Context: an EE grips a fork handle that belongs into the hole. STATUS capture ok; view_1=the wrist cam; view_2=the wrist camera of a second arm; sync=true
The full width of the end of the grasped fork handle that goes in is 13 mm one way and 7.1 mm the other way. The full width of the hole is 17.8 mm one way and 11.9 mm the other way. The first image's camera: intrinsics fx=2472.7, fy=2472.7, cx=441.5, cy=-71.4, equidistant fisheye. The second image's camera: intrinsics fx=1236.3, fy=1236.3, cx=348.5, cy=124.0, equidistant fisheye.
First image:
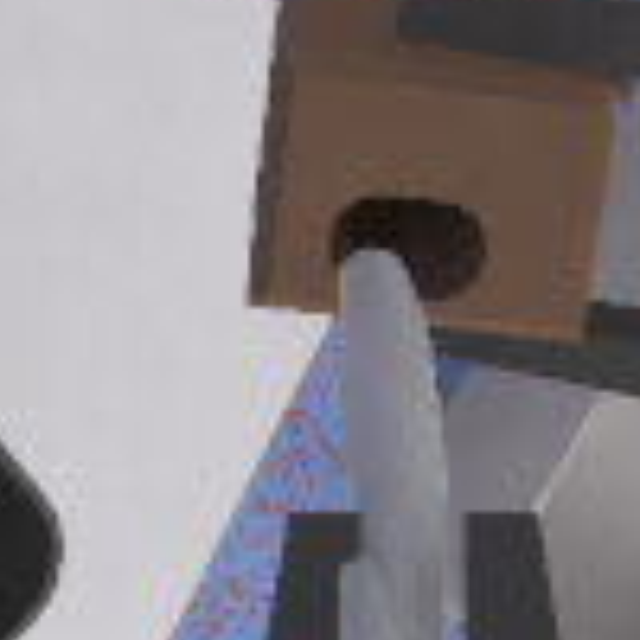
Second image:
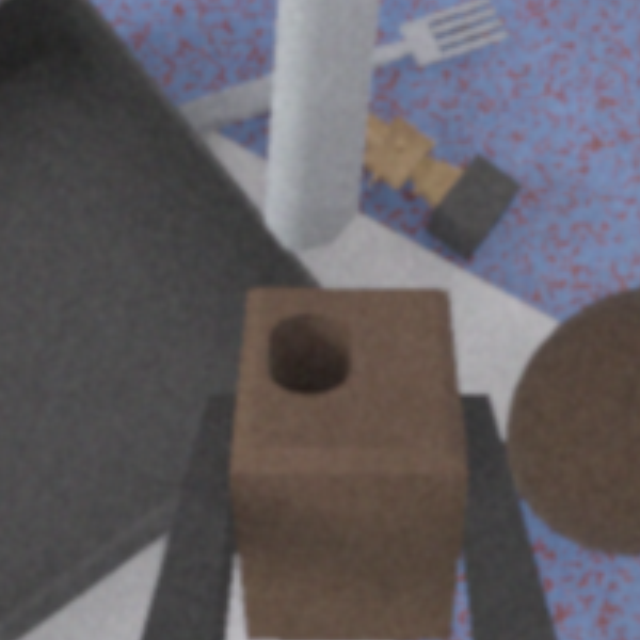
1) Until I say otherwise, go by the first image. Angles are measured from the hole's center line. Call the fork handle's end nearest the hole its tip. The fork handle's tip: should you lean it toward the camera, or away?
toward
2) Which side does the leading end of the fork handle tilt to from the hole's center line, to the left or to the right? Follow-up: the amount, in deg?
0°
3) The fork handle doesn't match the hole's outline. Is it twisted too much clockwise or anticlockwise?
clockwise
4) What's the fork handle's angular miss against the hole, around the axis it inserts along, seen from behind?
60 degrees clockwise
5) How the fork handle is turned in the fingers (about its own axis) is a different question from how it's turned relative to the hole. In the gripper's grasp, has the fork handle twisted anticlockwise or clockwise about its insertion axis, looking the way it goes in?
Anticlockwise
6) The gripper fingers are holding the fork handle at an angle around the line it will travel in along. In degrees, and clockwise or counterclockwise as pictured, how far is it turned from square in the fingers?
23 degrees, counterclockwise
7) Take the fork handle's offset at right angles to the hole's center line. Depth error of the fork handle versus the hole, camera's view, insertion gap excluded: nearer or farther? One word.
nearer
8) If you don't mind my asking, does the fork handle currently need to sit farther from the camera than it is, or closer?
farther
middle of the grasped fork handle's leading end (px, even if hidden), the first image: [382, 296]
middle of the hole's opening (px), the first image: [407, 248]
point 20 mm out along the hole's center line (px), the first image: [415, 310]
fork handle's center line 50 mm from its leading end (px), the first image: [392, 448]
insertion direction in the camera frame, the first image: [-0.05, -0.20, 0.98]
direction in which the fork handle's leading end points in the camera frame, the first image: [-0.04, -0.12, 0.99]
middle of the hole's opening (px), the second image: [309, 352]
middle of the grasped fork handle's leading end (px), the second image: [309, 239]
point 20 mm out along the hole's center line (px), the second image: [306, 237]
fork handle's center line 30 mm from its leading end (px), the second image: [326, 39]
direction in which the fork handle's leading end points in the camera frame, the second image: [-0.09, 0.87, 0.49]
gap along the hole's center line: 17 mm
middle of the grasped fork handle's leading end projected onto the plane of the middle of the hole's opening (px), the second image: [311, 336]
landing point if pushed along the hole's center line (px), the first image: [378, 243]
